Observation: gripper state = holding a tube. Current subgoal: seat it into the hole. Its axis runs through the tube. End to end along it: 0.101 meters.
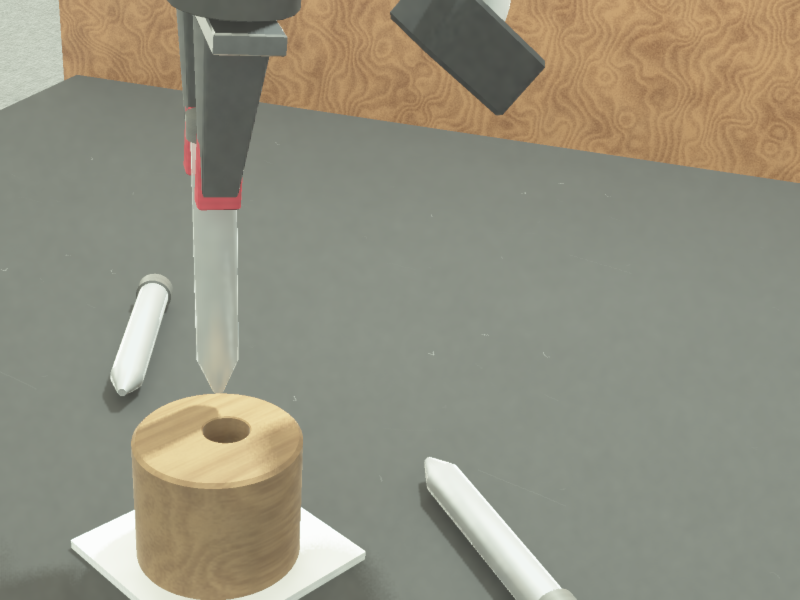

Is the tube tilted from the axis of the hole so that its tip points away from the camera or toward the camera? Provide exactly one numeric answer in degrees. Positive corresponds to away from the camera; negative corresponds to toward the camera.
-1
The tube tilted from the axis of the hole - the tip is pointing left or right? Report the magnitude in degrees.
right, 1°
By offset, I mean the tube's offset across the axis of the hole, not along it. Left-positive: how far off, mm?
2.7 mm
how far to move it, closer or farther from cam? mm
closer, 15.0 mm
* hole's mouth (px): (226, 429)
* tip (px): (218, 390)
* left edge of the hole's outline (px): (202, 430)
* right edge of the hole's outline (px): (250, 428)
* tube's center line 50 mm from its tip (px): (215, 261)
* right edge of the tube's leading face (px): (223, 390)
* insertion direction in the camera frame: [-0.06, 0.89, 0.44]
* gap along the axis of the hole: 6.5 mm
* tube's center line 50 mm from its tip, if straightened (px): (217, 261)
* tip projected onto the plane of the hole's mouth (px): (218, 406)
